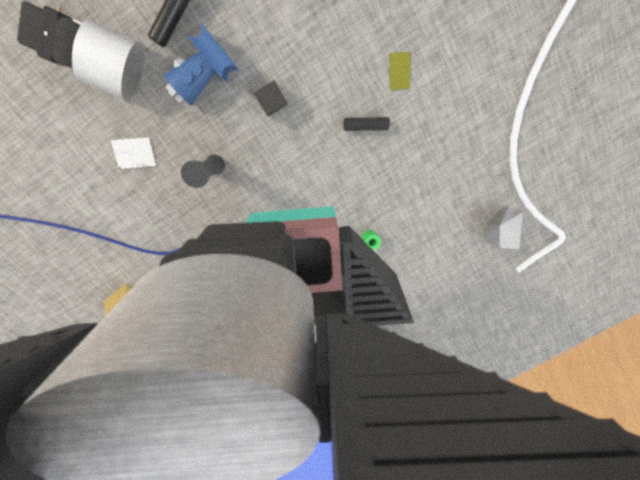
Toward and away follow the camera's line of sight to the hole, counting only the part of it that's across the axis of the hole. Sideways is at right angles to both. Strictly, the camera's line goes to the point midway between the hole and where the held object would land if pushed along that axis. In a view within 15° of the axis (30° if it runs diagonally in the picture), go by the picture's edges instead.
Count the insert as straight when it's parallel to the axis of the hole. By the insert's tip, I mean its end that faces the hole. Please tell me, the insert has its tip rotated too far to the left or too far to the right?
Too far to the left.

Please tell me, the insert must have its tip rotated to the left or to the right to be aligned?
To the right.

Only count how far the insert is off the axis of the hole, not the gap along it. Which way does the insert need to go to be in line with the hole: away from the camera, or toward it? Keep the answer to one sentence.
It needs to go away from the camera.

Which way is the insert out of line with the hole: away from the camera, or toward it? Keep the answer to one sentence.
It is out of line toward the camera.

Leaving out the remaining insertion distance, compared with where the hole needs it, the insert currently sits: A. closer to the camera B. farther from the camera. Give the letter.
A

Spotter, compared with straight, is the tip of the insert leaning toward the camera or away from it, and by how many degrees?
Toward the camera, 2°

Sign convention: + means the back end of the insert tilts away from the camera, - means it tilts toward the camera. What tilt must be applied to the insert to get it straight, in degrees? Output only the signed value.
-2

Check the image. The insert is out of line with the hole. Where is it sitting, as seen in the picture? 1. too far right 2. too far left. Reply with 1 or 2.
2

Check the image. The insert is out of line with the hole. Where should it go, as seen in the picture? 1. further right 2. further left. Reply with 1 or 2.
1

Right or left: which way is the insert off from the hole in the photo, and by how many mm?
Left, 17.7 mm

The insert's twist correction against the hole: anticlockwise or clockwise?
The twist correction is anticlockwise.

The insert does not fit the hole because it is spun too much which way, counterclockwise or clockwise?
clockwise
